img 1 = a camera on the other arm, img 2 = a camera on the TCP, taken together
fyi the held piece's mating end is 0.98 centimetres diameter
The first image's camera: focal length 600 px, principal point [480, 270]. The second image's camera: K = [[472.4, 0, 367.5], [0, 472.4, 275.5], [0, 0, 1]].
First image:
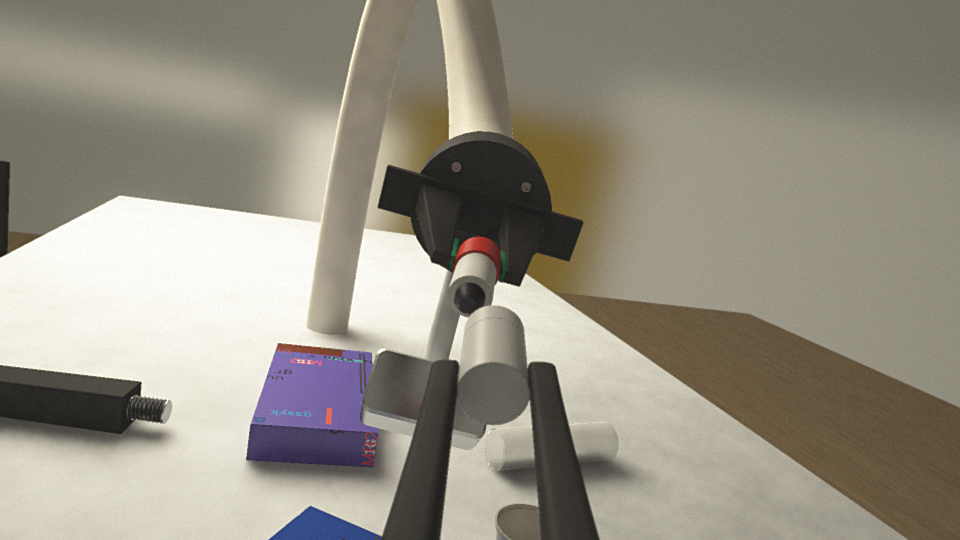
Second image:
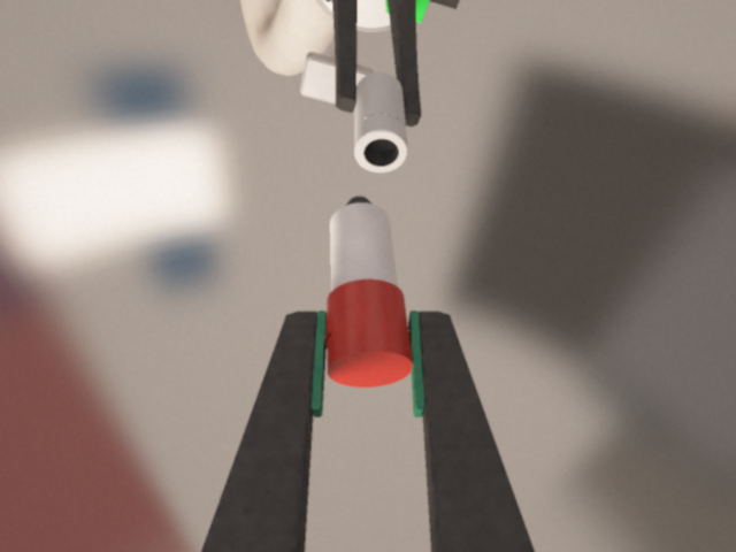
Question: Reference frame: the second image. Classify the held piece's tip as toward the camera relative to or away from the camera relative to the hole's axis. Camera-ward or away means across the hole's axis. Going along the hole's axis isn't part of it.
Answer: Toward

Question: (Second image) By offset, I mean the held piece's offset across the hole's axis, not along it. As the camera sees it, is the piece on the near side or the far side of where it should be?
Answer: the near side
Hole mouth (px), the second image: [381, 153]
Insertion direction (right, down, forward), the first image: [-0.03, 0.35, -0.94]
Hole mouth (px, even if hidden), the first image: [494, 332]

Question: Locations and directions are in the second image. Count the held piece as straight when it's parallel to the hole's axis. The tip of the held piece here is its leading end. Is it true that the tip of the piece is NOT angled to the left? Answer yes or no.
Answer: no

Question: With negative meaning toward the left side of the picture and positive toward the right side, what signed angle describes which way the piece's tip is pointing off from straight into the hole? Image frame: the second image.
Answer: -3°
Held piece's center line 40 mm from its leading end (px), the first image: [478, 262]
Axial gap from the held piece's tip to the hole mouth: 27 mm
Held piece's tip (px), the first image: [468, 305]
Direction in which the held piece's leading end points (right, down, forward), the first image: [-0.07, 0.34, -0.94]
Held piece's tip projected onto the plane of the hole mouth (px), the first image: [463, 347]

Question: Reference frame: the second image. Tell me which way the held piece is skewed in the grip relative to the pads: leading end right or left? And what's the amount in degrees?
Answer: Left, 3 degrees
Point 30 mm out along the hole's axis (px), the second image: [384, 229]
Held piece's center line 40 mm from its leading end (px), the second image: [368, 346]
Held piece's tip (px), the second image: [358, 203]
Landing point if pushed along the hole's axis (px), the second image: [358, 134]
